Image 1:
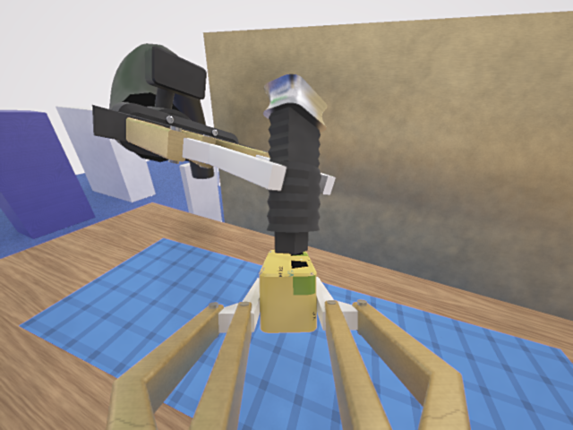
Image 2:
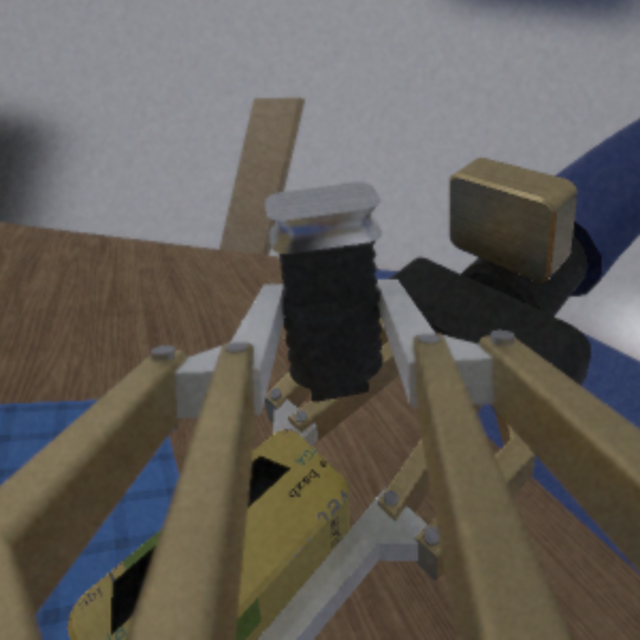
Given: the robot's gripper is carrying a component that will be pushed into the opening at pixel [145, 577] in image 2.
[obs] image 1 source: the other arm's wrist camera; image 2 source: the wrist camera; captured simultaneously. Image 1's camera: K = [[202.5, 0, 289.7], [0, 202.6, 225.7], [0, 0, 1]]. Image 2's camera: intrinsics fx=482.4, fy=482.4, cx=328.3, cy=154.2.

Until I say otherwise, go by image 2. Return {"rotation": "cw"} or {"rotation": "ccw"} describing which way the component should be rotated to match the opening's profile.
{"rotation": "ccw"}
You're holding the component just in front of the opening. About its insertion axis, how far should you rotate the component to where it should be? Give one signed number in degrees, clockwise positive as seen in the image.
-36°
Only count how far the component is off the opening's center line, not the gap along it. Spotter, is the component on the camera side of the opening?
No
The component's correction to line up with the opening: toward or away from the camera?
Toward
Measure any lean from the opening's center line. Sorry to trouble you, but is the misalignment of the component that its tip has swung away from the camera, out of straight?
No
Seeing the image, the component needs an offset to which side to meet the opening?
The left
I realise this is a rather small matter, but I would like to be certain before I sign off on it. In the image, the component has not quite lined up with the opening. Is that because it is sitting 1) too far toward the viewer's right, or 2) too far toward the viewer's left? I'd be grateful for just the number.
1
